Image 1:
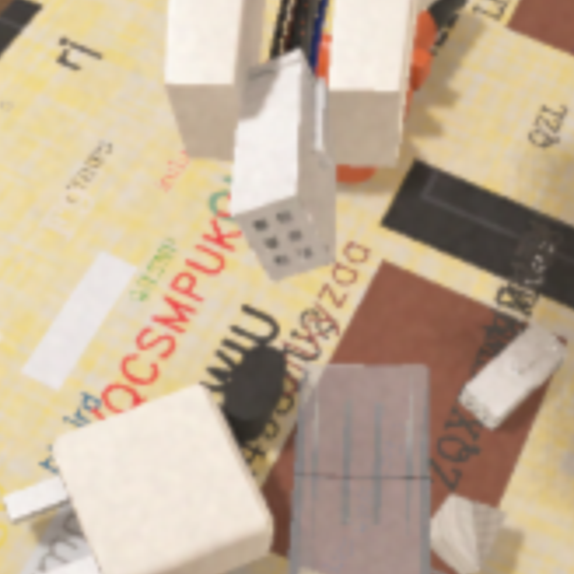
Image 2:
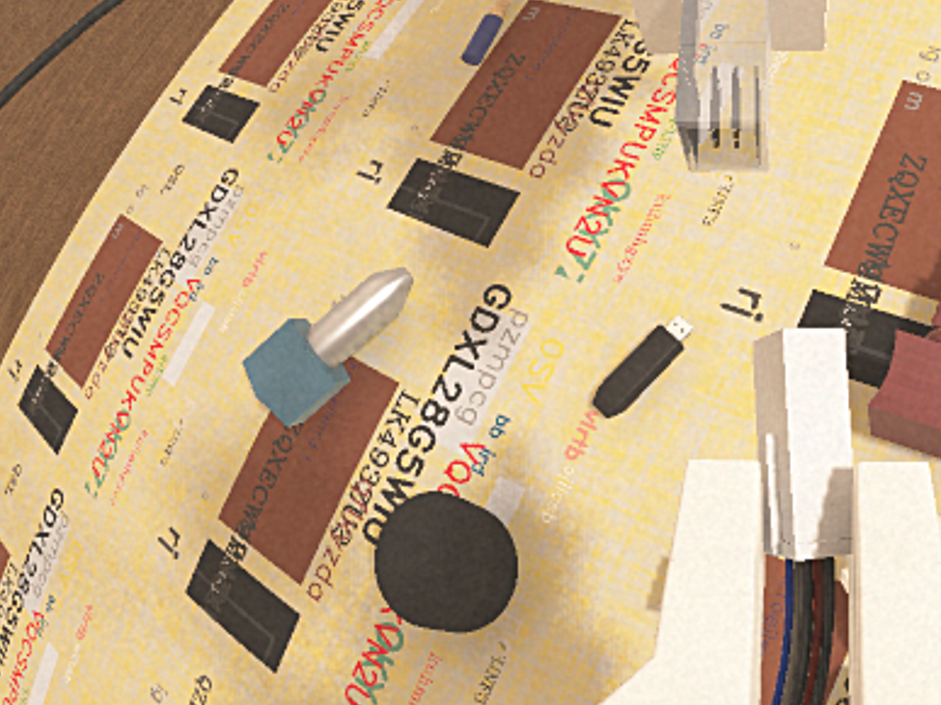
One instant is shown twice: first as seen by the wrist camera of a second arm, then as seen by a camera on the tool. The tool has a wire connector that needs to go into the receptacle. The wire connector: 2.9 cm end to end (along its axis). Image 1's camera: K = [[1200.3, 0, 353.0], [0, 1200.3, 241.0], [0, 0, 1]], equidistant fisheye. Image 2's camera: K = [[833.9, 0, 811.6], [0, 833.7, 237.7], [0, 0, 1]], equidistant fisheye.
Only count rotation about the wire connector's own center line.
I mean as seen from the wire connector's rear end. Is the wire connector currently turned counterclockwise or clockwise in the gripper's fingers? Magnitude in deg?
clockwise, 22.7°

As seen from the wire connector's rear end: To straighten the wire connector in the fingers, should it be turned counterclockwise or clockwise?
counterclockwise
